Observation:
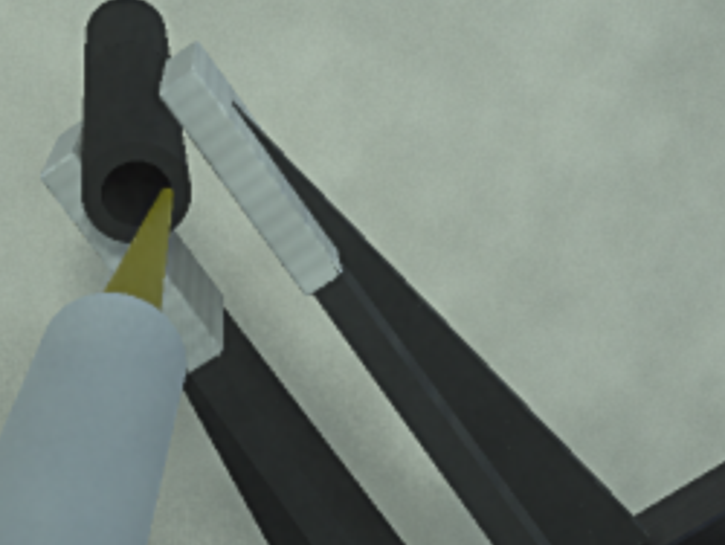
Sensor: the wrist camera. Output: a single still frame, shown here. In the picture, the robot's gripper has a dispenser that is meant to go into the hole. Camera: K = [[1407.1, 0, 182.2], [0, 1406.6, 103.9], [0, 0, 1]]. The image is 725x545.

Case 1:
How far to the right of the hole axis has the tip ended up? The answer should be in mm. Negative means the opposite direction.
3.9

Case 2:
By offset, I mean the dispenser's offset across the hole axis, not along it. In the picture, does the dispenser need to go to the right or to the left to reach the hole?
It needs to go to the left.

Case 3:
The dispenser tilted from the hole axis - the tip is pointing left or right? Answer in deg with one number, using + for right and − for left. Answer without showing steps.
9.9

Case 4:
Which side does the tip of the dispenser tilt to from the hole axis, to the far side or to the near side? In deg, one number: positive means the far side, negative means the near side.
1.2

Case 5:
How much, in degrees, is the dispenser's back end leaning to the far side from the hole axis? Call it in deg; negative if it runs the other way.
-1.2
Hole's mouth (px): (136, 193)
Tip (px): (167, 194)
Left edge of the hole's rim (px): (101, 196)
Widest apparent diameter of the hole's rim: 71 px
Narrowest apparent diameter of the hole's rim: 65 px
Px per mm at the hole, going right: 7.8
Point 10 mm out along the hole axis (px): (138, 226)
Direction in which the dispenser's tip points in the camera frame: [0.12, -0.33, 0.94]
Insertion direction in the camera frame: [-0.06, -0.34, 0.94]

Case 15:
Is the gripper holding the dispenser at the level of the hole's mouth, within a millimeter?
Yes
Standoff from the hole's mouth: 0.2 mm
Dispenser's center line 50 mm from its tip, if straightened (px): (191, 404)
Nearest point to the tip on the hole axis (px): (136, 194)
